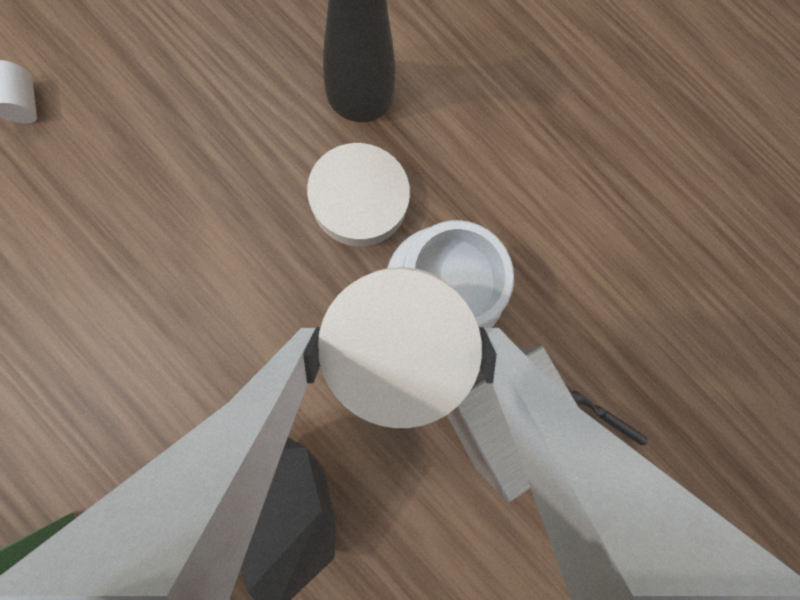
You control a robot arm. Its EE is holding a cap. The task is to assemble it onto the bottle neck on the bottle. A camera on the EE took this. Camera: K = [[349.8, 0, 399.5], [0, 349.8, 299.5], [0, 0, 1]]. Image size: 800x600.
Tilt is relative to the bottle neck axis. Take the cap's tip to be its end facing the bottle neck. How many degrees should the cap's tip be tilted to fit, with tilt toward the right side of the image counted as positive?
-9°
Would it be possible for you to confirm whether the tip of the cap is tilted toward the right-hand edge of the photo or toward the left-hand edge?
It is tilted toward the right-hand edge.
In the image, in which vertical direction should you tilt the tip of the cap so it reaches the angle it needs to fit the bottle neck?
Down
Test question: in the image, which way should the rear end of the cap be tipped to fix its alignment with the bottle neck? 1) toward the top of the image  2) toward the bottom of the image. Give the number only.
1
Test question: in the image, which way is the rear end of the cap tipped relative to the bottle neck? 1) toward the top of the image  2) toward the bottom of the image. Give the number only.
2
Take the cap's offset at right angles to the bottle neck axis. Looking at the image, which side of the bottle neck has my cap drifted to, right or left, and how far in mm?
Left, 27 mm
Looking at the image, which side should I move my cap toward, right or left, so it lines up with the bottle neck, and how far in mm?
Right, 27 mm
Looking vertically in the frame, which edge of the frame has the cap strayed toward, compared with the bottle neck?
The bottom edge
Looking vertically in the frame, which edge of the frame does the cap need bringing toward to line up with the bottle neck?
The top edge
